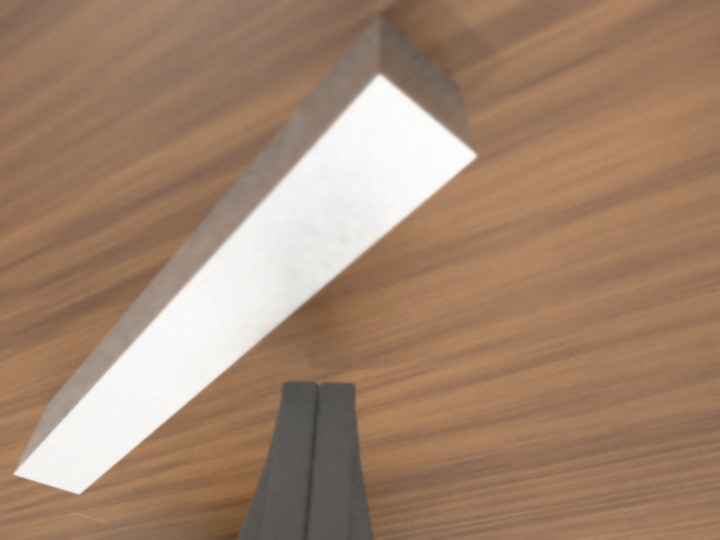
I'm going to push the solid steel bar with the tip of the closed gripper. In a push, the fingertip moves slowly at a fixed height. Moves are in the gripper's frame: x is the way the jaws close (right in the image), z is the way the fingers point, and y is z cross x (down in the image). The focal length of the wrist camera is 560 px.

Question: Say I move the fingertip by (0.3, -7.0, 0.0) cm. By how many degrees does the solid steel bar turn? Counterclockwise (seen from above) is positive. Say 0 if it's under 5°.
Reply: 14

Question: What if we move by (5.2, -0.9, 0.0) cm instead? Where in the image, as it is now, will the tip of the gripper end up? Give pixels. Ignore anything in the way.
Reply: (544, 383)
